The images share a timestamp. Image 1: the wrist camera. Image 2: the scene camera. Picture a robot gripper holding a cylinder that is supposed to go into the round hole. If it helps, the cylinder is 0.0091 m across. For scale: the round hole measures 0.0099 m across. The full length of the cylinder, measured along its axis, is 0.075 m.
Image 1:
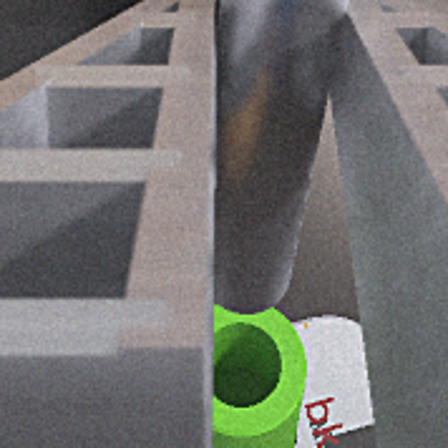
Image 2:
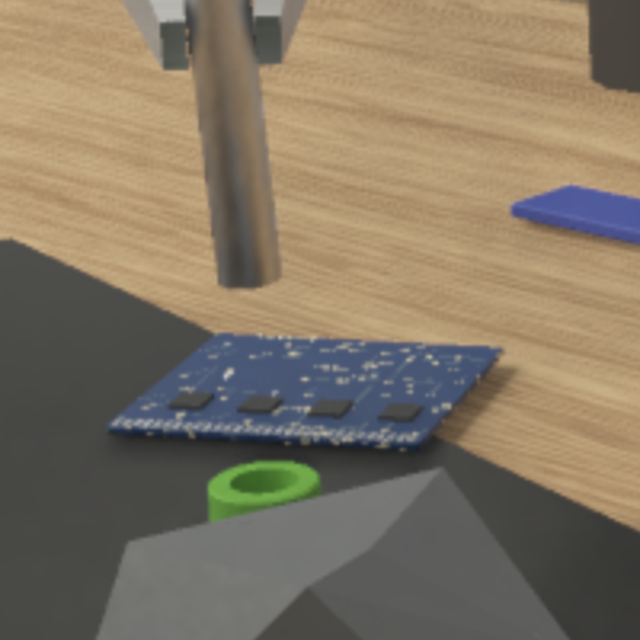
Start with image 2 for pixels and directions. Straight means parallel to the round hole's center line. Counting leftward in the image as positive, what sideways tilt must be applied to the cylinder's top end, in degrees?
-3°
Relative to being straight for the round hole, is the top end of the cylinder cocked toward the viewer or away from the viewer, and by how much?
Toward the viewer, 3°
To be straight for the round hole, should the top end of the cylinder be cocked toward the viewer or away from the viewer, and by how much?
Away from the viewer, 3°
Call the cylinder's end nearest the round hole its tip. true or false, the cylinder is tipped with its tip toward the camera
false
